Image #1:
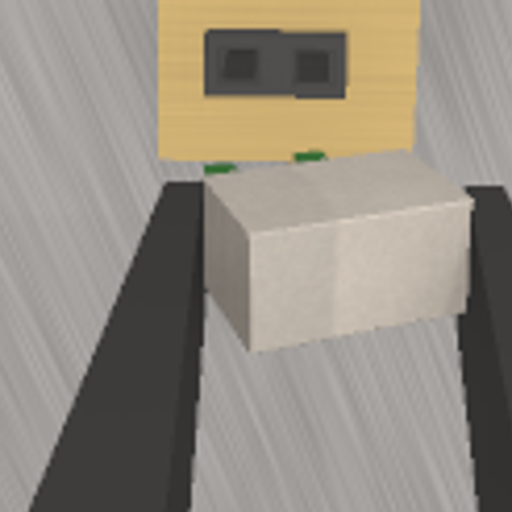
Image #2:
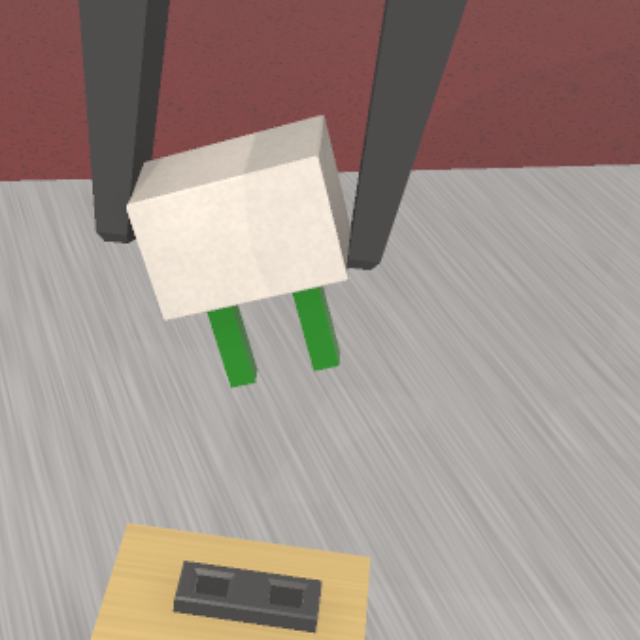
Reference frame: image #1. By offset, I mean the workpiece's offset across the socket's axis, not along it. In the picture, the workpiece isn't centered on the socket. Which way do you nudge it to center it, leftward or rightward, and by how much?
Rightward, 1.0 mm
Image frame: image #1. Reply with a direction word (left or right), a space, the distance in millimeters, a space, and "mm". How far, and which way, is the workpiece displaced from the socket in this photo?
left 1.0 mm
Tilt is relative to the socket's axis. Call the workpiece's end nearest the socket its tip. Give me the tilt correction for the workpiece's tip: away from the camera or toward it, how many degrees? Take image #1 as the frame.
Toward the camera, 6°
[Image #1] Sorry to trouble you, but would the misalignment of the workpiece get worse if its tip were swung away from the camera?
Yes
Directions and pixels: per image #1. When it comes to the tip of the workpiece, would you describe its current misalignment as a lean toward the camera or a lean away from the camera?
Away
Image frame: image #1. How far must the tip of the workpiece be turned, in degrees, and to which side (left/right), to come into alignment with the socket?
20 degrees, right
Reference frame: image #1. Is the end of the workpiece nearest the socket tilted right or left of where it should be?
left
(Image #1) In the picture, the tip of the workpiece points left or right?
left
